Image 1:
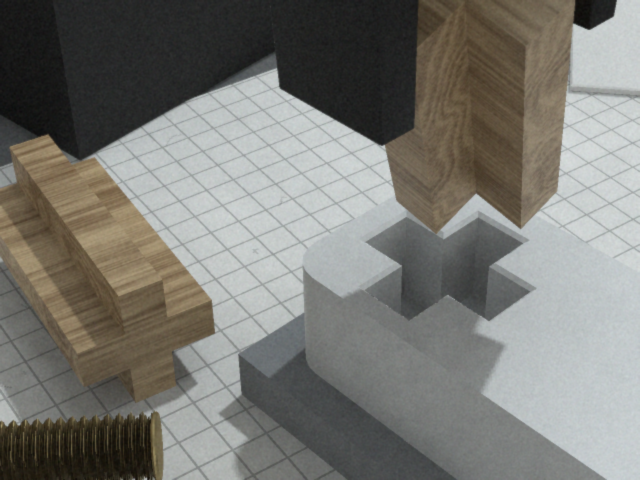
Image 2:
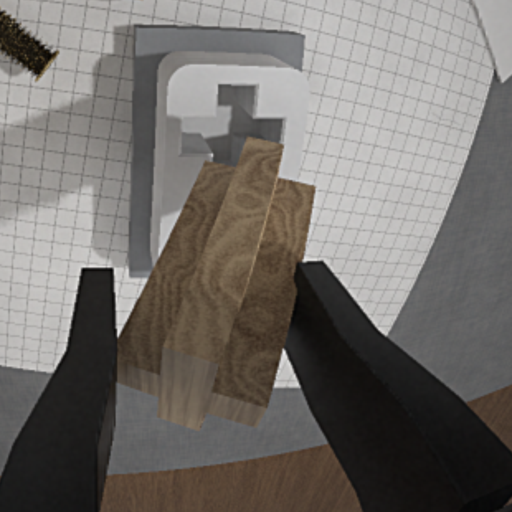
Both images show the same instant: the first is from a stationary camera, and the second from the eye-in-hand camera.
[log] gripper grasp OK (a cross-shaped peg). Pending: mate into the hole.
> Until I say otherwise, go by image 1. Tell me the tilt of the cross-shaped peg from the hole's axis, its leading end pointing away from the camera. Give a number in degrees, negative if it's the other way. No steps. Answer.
30

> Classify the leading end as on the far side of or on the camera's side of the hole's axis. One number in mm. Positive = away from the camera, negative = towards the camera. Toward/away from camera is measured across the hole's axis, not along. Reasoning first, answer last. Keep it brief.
Image 1: leading end at [474, 158], hole at [445, 262]
Image 2: leading end at [257, 186], hole at [233, 136]
Let g be the gap along the axis, d the offset away from image 1's camera, and s the offset to the right in image 1
s ≈ 4.7 mm
In image 1 it looks 22.0 mm out along the axis: 0.77 g + 0.64 d - 0.01 s = 22.0
In image 2 it looks -3.5 mm across the axis (right is positive): 1.0 d - 0.03 s = -3.5
Solving: g = 31.4 mm, d = -3.4 mm
=> -3.4

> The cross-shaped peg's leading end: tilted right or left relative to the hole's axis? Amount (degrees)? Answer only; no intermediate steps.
3° right
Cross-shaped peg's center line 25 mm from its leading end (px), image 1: [470, 102]
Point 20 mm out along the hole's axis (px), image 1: [449, 191]
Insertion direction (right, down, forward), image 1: [0.02, 0.78, 0.62]
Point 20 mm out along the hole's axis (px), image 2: [248, 156]
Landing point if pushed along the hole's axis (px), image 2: [232, 151]
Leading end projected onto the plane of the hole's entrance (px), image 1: [465, 274]
